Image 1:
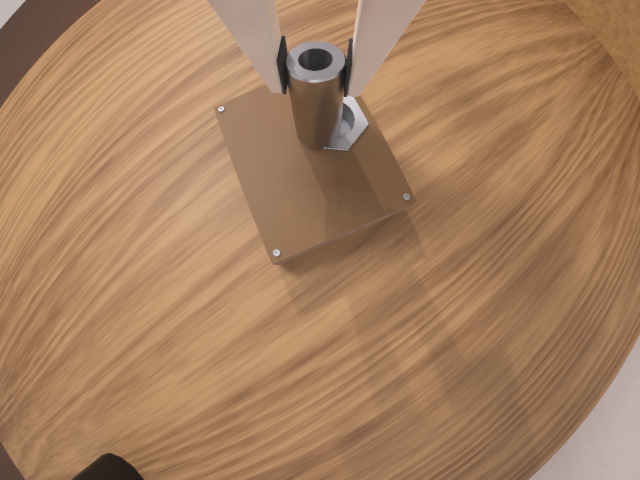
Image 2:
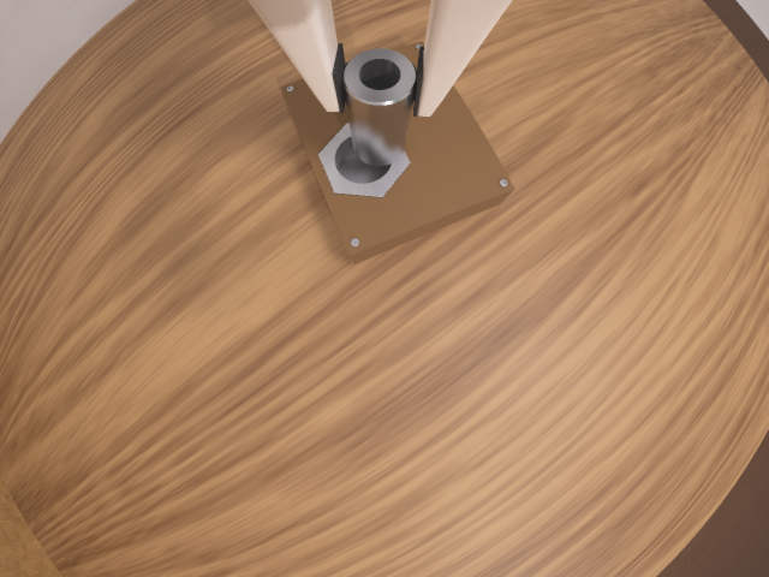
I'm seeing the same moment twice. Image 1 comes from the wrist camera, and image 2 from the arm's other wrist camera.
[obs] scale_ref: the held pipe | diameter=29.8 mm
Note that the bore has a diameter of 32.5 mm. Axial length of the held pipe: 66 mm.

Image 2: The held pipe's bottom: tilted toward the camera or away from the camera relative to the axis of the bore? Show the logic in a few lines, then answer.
Bottom at [379, 142]
50 mm back along its center line: [379, 94]
If it were straight, that would be at [377, 88]
The difference has a component of 6.6 px toward the camera
At about 1.72 px/mm, that's 6.6 / 1.72 = 3.8 mm
Its upper end leans asin(3.8 / 50) = 4° that way, so its bottom points away from the camera
Answer: away
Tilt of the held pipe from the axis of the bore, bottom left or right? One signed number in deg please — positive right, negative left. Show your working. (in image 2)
Bottom at [379, 142]
50 mm back along its center line: [379, 94]
If it were straight, that would be at [377, 88]
The difference has a component of 1.3 px right
At about 2.32 px/mm, that's 1.3 / 2.32 = 0.6 mm
Its upper end leans asin(0.6 / 50) = 1° that way, so its bottom points left
Answer: -1
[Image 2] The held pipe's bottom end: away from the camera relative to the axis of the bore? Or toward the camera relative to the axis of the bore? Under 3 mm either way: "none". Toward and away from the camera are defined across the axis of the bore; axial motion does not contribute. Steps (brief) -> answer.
Image 2: bottom at [379, 142], bore at [363, 157]
Image 1: bottom at [318, 129], bore at [331, 118]
Let g be the gap along the axis, d the offset away from image 2's camera, and s the offset to the right in image 2
s ≈ 9.4 mm
In image 2 it looks 7.4 mm out along the axis: 0.46 g + 0.89 d - 0.05 s = 7.4
In image 1 it looks -7.7 mm out along the axis: 0.5 g - 0.86 d - 0.14 s = -7.7
Solving: g = 1.3 mm, d = 8.2 mm
Answer: away
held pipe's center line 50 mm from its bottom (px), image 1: [316, 80]
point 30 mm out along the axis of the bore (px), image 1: [332, 94]
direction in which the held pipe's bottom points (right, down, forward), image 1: [-0.01, 0.16, 0.99]
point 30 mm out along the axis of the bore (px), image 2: [360, 129]
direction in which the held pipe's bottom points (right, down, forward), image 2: [-0.04, 0.01, 1.00]
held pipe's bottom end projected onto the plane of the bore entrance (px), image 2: [379, 143]
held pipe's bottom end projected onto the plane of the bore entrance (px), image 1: [318, 130]
